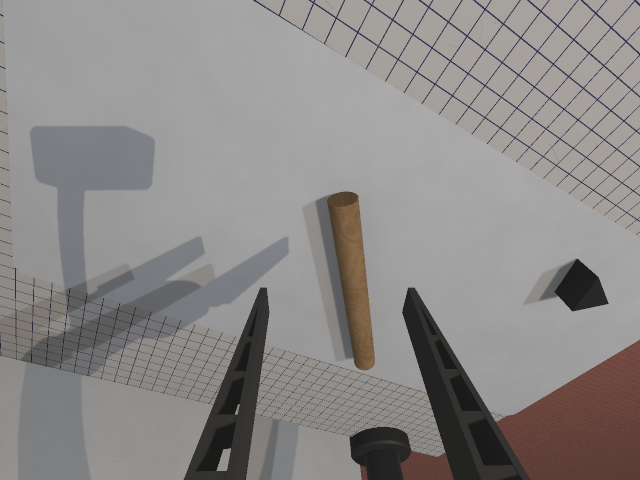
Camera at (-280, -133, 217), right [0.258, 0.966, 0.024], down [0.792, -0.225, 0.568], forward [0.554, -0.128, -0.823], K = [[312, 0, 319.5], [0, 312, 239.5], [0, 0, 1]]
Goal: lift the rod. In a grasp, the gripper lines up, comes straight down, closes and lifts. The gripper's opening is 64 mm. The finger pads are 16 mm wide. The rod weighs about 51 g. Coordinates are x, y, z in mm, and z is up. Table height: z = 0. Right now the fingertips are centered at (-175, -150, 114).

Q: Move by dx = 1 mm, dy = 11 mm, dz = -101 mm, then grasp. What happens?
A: It's held firmly, and lifts cleanly.
